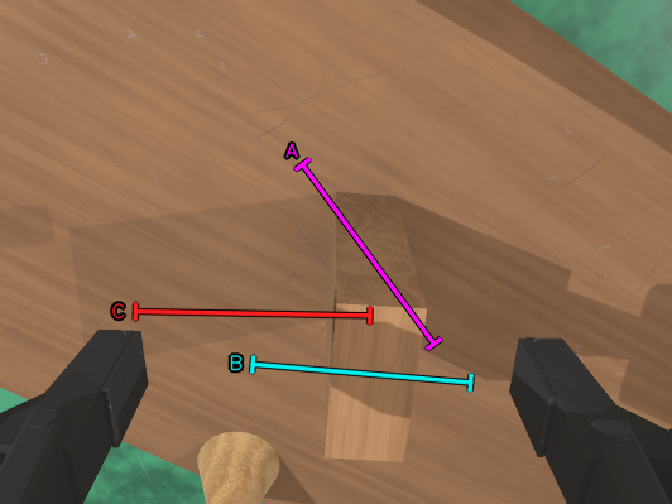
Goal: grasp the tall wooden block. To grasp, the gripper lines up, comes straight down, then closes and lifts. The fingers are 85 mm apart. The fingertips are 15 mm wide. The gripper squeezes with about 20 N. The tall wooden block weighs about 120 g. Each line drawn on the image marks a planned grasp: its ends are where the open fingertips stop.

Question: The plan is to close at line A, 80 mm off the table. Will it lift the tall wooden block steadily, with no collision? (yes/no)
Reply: no
